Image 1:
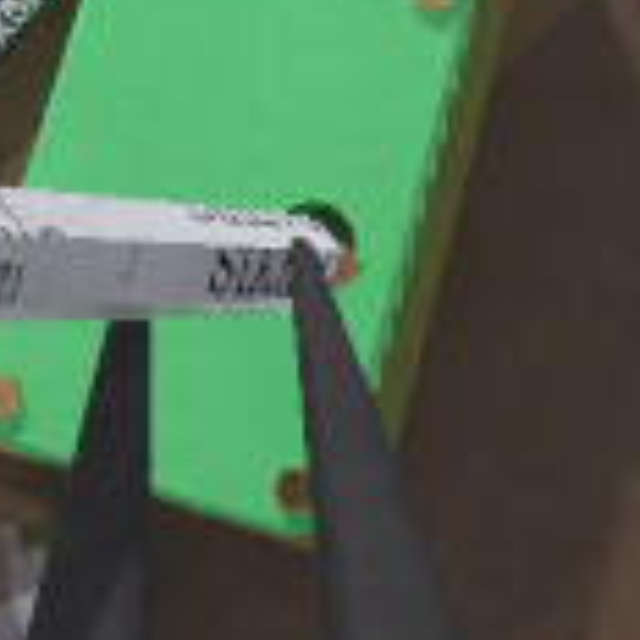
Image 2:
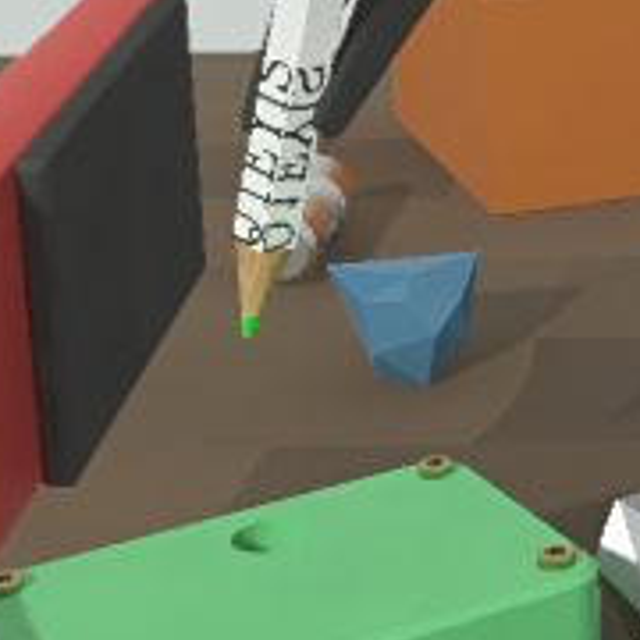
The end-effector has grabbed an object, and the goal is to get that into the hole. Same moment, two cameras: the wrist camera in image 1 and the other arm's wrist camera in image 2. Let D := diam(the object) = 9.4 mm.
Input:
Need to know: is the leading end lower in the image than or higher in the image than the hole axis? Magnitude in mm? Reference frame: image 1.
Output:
lower, 2.7 mm
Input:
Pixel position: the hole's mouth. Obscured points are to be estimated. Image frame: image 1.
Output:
(313, 245)
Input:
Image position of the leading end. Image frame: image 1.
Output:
(360, 267)
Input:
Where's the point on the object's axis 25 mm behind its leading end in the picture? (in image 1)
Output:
(259, 263)
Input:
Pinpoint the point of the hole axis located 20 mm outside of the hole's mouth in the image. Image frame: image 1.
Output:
(300, 241)
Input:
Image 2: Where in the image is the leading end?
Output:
(247, 335)
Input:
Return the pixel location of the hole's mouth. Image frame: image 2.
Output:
(269, 536)
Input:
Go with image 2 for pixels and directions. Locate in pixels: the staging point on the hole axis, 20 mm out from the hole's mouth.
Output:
(263, 388)
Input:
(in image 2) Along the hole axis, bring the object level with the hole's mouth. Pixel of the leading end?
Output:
(255, 516)
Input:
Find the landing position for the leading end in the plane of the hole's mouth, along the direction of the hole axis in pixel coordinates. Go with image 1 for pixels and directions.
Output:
(370, 269)
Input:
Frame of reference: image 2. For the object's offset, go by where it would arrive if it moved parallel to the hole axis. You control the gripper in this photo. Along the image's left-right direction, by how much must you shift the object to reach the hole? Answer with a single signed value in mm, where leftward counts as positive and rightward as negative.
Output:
-1.7 mm
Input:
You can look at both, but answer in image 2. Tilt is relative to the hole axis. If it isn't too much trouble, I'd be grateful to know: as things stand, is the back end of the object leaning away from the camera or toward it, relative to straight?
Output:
Toward
